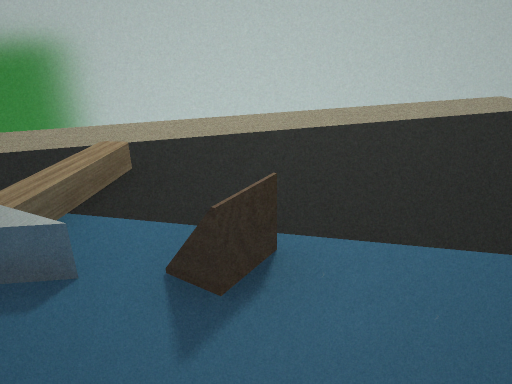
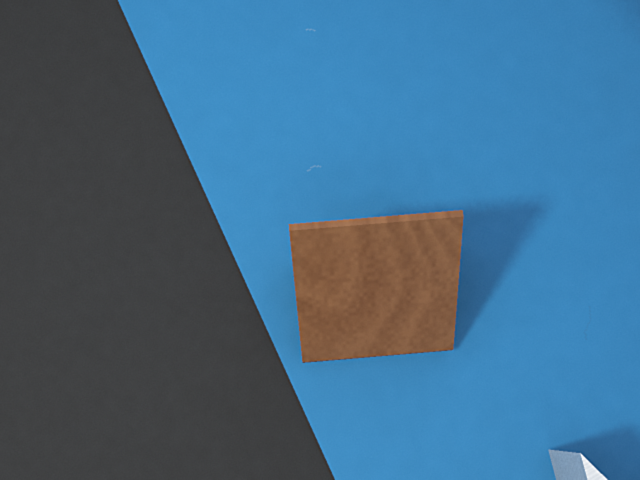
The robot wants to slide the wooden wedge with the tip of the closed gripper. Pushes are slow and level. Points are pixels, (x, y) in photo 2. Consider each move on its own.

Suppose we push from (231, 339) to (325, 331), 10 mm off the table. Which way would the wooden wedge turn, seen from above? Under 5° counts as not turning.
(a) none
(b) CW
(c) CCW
c

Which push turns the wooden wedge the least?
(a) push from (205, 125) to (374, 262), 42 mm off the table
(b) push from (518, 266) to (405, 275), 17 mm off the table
(b)

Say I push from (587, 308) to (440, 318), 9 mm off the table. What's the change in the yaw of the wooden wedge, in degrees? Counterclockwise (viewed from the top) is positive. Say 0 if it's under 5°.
-18
